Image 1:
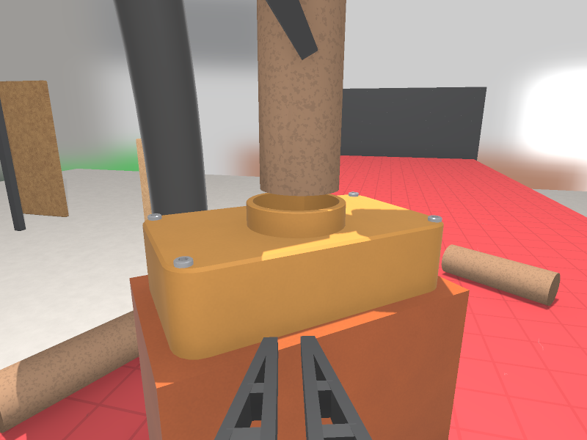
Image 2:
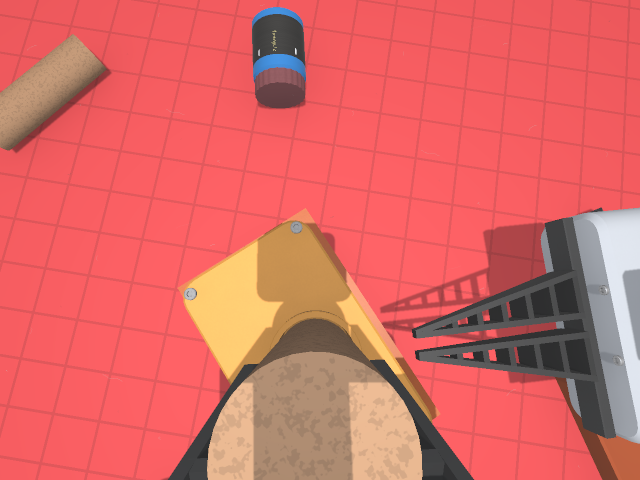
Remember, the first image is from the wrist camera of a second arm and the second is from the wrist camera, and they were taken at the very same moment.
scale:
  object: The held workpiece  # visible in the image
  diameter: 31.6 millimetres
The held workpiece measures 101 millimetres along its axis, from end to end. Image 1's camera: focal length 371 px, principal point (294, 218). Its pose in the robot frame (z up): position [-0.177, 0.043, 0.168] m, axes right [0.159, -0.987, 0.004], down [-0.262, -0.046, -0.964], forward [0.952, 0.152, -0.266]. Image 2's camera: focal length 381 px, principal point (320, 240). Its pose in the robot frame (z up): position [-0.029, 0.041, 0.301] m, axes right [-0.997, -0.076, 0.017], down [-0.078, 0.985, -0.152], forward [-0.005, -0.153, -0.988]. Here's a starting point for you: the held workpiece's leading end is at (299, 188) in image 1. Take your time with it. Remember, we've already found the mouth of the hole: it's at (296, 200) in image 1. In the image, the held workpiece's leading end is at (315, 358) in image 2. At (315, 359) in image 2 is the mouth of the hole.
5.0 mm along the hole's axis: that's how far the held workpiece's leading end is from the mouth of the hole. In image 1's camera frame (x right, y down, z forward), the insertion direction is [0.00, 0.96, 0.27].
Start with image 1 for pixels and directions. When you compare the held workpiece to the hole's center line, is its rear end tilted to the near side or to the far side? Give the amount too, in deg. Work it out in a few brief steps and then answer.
If it were straight, the held workpiece would be seen about 79° from end-on
It's seen about 80° from end-on
Its rear end leans 80 - 79 = 1° to the far side, so its tip points to the near side
Final answer: Far side, 1 degree
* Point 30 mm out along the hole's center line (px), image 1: (296, 123)
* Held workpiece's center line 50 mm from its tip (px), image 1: (300, 53)
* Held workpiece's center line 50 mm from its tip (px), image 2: (315, 385)
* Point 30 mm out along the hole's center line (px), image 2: (316, 373)
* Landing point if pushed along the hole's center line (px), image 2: (315, 356)
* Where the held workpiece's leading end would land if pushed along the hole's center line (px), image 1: (299, 200)
